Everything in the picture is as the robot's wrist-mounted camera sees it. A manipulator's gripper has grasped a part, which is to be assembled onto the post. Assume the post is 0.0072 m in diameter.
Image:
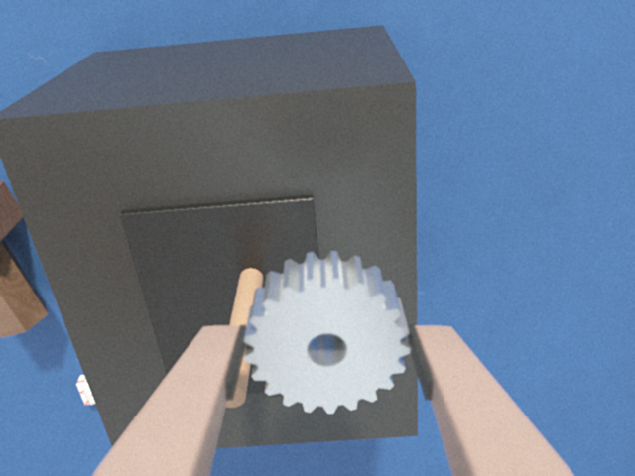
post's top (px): (230, 396)
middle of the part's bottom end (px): (325, 318)
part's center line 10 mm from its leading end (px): (327, 348)
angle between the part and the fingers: 8.1°
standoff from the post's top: 3.2 mm
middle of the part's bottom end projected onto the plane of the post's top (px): (325, 309)
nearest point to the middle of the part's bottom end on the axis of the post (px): (228, 406)
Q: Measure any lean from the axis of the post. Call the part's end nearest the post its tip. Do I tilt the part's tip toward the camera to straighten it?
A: Yes.
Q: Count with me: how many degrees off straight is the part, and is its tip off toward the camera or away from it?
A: 3.3 degrees, away from the camera.
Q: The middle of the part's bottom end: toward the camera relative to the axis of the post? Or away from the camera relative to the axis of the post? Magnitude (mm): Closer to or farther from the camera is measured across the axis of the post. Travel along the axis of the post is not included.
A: toward, 27.5 mm
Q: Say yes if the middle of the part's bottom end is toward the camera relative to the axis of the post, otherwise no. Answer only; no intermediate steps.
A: yes
